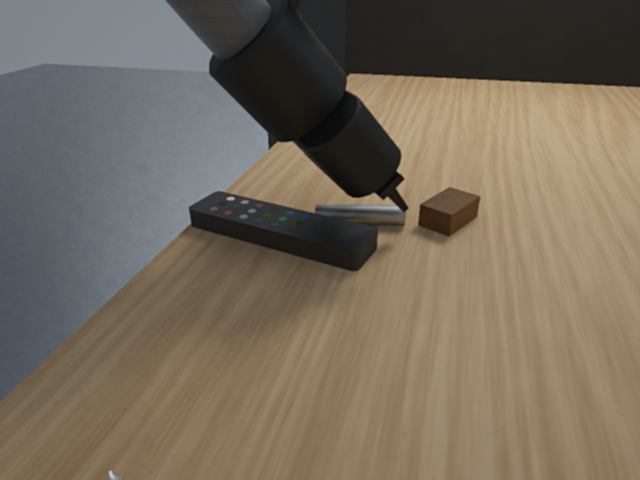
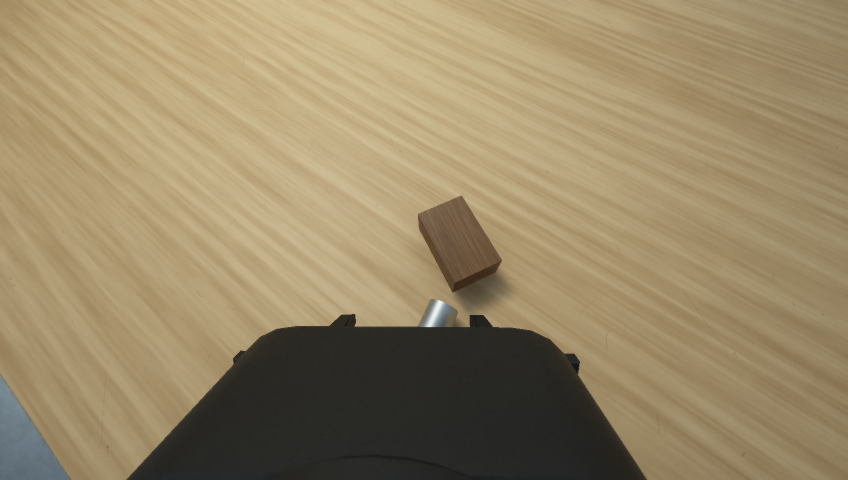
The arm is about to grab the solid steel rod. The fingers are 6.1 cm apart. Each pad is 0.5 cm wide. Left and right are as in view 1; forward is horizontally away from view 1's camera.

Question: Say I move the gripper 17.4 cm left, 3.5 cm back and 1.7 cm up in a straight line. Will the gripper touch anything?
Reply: No
